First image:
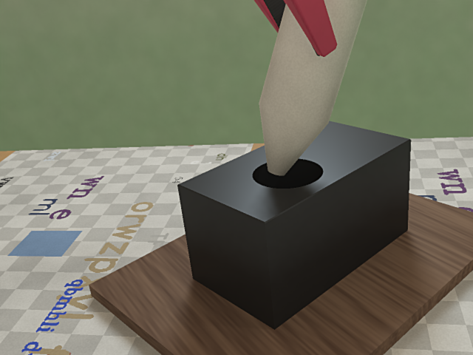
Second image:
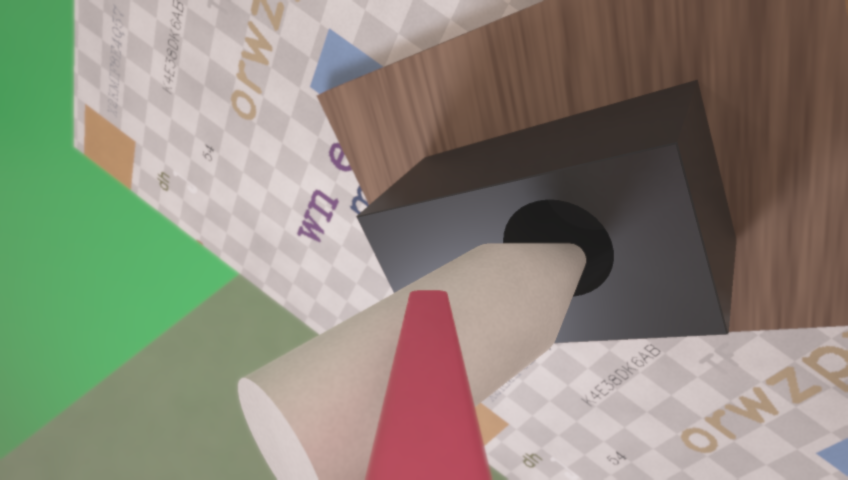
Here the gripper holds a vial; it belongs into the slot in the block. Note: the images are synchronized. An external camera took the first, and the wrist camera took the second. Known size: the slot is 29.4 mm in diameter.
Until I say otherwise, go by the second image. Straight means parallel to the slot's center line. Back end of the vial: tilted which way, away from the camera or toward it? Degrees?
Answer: Away from the camera, 6°
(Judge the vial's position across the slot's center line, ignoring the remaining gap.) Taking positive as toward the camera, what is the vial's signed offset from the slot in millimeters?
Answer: +2 mm
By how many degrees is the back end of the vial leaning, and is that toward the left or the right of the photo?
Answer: 20°, toward the left.
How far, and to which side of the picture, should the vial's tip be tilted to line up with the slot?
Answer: 20° to the left
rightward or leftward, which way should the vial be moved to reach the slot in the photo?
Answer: leftward
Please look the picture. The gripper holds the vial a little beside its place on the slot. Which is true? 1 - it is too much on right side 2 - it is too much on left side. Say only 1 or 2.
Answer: 1
